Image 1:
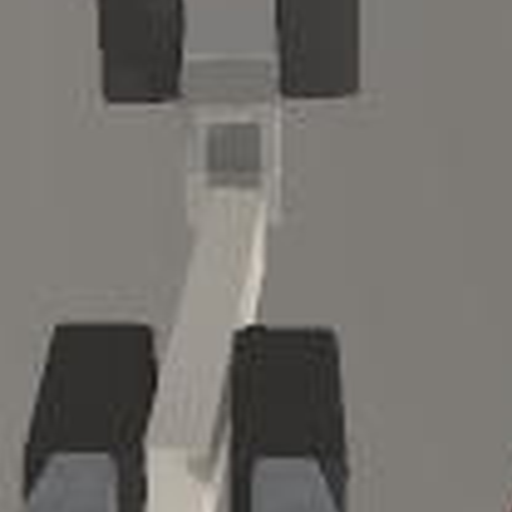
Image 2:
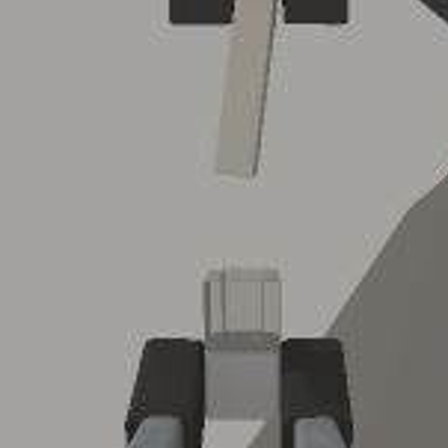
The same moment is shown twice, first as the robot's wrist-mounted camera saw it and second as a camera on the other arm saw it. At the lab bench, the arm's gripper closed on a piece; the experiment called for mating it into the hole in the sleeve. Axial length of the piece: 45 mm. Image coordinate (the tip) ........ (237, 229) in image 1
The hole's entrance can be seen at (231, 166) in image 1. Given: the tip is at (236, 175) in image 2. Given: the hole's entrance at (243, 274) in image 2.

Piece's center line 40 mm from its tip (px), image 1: (184, 461)
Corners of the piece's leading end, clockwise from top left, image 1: (210, 184), (264, 189), (262, 272), (210, 267)
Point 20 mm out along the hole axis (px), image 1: (229, 260)
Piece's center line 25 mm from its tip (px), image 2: (253, 32)
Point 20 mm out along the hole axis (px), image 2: (242, 161)
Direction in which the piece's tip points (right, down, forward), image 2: [-0.12, 0.99, 0.08]
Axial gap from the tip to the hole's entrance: 18 mm
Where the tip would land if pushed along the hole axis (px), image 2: (236, 276)
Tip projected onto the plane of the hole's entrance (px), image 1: (238, 148)
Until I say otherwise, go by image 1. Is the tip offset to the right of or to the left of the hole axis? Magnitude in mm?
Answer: Right, 1 mm
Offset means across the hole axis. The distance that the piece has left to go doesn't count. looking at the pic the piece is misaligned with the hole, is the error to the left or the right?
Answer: to the right
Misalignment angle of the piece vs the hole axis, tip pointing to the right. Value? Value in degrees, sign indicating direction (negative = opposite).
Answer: 7
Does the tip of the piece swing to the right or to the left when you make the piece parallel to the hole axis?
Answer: Left
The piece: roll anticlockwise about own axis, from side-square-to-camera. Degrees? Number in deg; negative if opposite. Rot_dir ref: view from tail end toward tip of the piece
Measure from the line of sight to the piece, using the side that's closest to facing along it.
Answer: 10
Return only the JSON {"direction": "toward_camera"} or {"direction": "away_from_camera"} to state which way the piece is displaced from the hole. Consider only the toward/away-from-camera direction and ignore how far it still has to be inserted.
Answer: {"direction": "toward_camera"}
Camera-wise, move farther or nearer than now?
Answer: Farther
